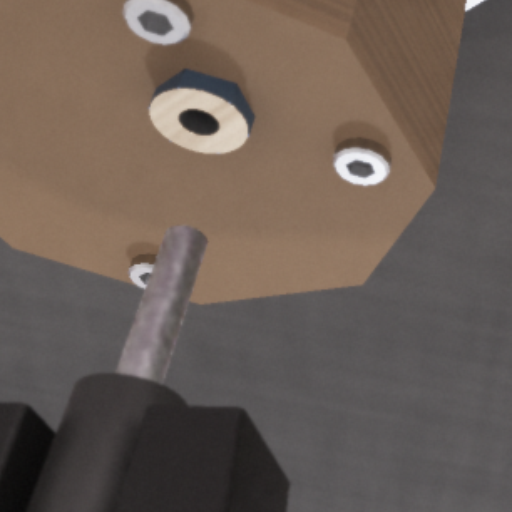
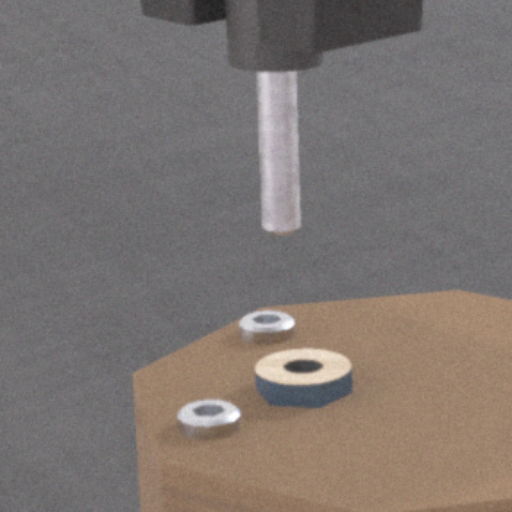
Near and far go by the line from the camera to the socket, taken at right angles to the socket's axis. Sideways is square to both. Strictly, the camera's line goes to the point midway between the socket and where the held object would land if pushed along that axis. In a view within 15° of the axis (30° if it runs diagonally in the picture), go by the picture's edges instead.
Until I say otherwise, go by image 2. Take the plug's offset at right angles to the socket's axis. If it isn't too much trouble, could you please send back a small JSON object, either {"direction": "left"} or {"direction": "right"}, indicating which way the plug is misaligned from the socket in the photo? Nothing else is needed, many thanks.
{"direction": "left"}
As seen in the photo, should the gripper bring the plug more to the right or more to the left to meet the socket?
It should bring it more to the right.
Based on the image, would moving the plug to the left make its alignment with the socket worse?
Yes
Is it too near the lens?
No
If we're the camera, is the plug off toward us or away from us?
away from us
